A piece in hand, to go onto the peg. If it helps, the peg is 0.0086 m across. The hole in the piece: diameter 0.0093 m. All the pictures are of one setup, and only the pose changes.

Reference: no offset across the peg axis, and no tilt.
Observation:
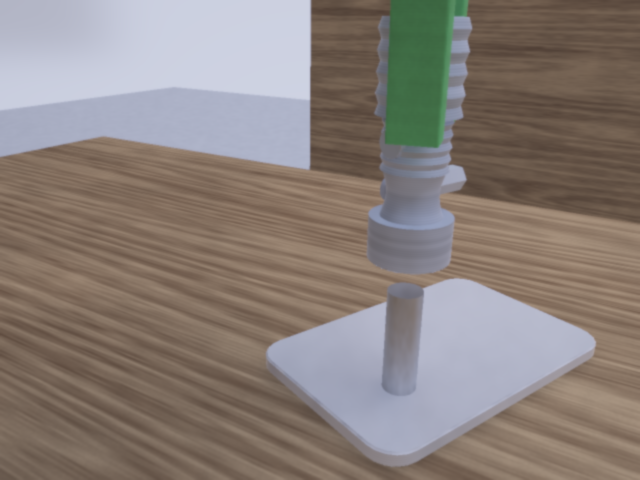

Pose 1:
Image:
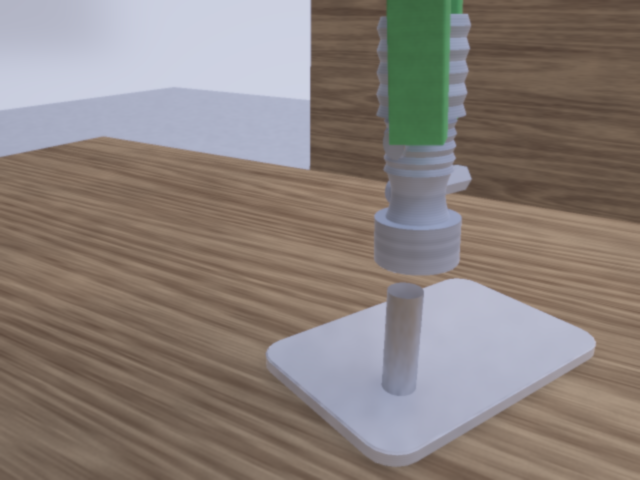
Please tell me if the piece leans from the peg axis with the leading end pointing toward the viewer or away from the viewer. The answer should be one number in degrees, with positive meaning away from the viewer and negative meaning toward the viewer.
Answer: -2

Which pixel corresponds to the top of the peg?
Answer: (405, 290)

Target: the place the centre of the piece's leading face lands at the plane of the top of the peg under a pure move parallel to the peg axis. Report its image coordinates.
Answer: (413, 293)

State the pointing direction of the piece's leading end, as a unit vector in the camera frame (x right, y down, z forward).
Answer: [0.03, 0.94, 0.33]
